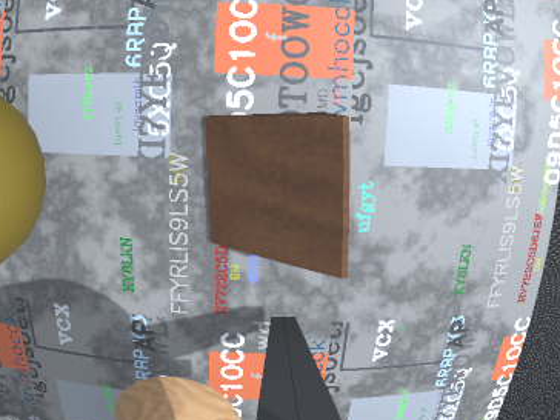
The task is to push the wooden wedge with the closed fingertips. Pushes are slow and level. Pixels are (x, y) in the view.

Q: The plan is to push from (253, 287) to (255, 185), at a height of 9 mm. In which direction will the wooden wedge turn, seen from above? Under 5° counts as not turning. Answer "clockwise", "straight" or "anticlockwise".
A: clockwise
